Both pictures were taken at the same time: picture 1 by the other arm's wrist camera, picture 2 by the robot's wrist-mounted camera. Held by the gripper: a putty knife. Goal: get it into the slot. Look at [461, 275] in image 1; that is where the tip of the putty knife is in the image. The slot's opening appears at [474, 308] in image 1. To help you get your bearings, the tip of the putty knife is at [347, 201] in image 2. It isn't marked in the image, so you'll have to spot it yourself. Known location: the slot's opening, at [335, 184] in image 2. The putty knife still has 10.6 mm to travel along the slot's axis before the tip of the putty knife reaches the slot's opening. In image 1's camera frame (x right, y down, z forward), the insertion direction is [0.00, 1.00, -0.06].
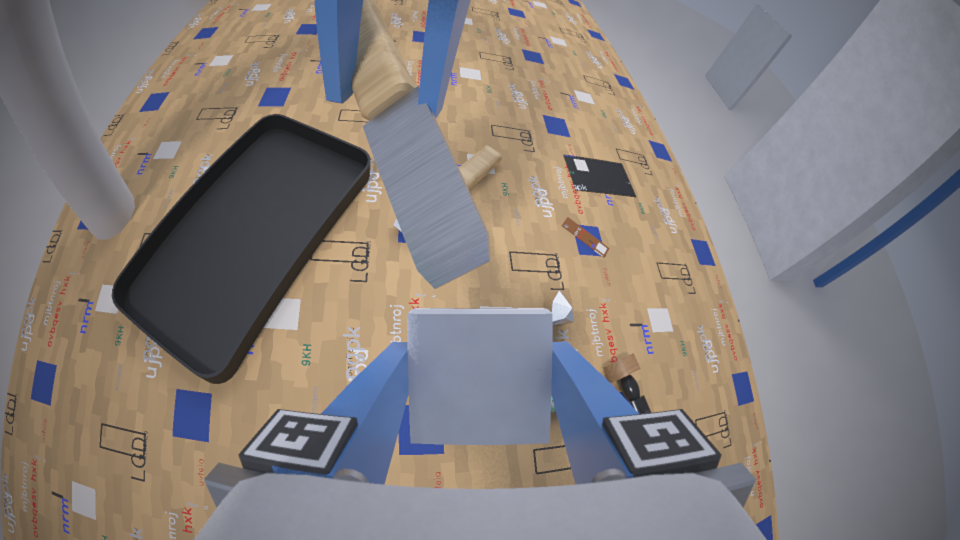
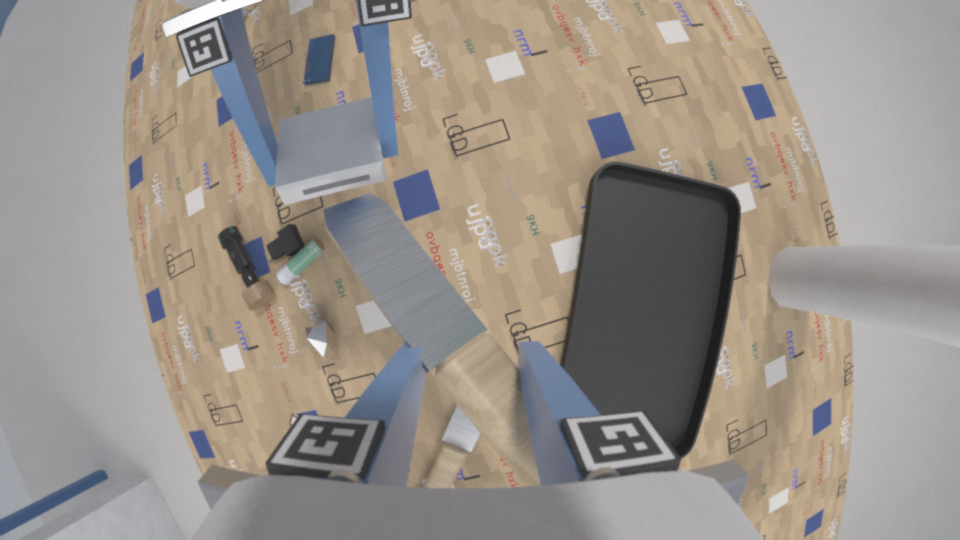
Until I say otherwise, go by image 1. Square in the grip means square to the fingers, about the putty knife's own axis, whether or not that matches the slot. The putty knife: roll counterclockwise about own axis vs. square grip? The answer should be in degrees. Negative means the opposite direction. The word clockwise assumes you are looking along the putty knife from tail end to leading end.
-29
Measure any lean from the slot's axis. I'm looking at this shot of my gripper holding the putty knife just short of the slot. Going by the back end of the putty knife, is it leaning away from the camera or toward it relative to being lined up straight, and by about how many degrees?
Away from the camera, 8°
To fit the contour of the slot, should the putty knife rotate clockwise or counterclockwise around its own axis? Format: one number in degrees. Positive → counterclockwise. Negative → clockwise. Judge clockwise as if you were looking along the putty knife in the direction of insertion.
22
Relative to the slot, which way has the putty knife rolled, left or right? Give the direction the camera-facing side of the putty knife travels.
Left
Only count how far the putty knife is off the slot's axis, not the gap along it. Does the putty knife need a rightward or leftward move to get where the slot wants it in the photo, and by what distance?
Rightward, 4.0 mm
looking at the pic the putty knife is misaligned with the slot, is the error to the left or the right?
to the left
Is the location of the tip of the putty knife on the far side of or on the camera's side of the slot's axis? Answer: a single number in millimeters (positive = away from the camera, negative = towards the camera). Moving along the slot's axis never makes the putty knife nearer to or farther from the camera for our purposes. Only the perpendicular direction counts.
-0.6
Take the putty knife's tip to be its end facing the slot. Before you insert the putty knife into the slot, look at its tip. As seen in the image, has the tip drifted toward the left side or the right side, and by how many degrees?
The right side, 23 degrees
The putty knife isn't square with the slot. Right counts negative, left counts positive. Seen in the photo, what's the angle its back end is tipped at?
23°
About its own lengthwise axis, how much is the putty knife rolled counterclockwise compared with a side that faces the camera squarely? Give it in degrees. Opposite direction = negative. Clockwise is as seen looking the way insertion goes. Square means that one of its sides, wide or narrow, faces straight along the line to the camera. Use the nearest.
-22
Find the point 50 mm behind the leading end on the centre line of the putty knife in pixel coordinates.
[407, 147]
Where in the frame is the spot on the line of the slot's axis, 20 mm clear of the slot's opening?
[474, 246]
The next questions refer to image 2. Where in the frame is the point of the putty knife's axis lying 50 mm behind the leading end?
[423, 304]
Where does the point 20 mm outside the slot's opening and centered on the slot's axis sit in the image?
[339, 225]
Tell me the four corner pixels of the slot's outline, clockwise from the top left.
[301, 190], [369, 174], [370, 179], [304, 195]
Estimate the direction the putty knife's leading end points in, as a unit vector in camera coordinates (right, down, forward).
[-0.63, -0.75, 0.21]
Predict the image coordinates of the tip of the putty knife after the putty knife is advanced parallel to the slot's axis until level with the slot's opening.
[345, 181]
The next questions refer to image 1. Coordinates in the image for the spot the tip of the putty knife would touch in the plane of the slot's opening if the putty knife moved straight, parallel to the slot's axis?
[461, 309]
